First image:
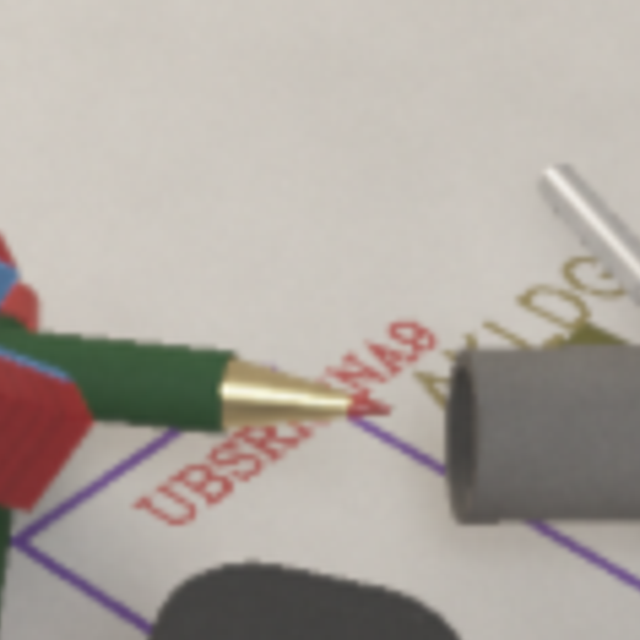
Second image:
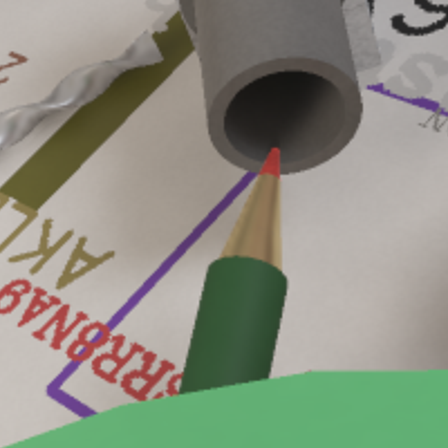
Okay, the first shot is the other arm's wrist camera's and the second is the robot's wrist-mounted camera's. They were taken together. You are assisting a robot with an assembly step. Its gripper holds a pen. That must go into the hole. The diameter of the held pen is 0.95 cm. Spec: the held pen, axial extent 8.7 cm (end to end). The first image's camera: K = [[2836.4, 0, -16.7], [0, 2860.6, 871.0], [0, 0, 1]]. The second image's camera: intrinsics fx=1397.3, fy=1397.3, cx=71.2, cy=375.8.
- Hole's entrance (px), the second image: [284, 118]
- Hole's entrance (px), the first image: [461, 436]
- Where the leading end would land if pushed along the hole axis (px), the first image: [462, 408]
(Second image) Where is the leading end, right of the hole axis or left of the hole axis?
Left
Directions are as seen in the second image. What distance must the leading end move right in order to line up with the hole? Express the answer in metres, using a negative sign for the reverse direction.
0.0017
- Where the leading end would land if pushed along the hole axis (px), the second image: [268, 105]
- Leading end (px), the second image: [275, 149]
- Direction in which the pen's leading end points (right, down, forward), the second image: [0.24, -0.87, 0.42]
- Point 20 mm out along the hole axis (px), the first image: [283, 438]
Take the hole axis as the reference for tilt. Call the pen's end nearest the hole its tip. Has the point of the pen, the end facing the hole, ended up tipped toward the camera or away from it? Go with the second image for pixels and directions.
Toward the camera
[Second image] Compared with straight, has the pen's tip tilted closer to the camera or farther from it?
Closer to the camera.
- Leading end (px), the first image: [391, 409]
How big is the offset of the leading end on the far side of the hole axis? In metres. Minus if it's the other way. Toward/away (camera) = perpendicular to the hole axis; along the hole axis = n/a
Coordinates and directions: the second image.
-0.0026
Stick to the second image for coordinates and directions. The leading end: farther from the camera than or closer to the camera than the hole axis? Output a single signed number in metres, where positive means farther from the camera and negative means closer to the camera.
-0.0026
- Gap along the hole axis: 0.0080 m
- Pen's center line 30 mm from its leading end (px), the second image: [228, 365]
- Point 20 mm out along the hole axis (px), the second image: [303, 233]
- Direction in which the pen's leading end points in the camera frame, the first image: [0.96, 0.14, -0.25]
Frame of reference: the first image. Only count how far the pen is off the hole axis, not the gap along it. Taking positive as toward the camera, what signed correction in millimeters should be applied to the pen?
-0.8 mm
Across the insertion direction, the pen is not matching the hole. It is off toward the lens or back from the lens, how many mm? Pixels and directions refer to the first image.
Toward the lens, 0.8 mm.
